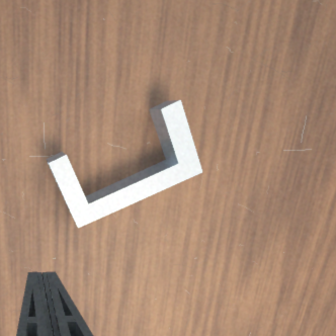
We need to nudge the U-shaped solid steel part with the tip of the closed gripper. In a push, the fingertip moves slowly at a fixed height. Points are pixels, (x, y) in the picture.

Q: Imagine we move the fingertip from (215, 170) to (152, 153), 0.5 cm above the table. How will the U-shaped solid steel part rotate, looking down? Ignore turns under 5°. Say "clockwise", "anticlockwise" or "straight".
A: anticlockwise
